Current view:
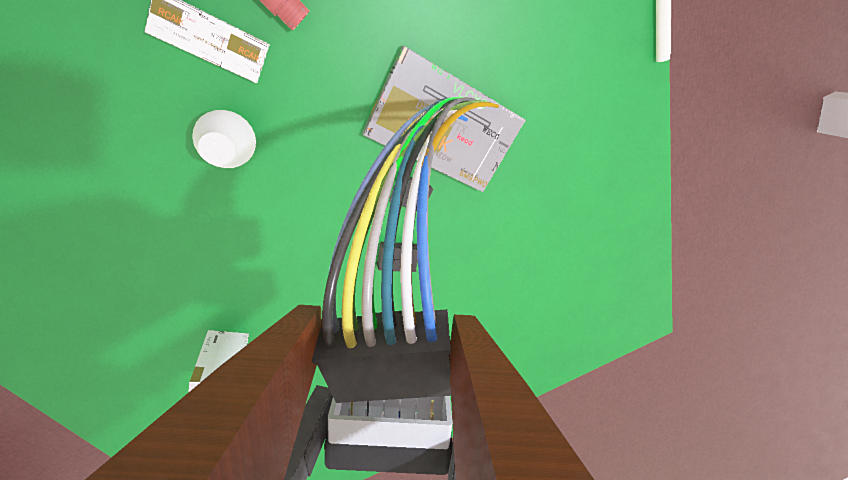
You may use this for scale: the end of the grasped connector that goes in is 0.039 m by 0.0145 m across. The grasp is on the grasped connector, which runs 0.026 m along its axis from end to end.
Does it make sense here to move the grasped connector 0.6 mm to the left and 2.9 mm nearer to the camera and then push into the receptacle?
Not yet. That move goes the wrong way. Tilt the grasped connector's back end 11° to the right and 17° further from the camera, pivoting on its leading end. Shift the grasped connector 0.6 mm to the left and 2.9 mm further from the camera. Then push it straight in.
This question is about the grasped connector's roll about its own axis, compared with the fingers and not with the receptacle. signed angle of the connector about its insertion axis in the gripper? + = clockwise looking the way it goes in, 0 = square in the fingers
-2°
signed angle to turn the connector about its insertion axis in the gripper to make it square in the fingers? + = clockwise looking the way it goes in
+2°
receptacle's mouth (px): [392, 401]
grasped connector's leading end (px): [395, 379]
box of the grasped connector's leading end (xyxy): [336, 357, 453, 403]
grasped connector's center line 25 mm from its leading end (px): [382, 335]
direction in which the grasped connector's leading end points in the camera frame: [0.11, 0.77, 0.63]
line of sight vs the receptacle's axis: 45°
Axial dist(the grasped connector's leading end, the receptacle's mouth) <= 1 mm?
no
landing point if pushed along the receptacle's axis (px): [393, 407]
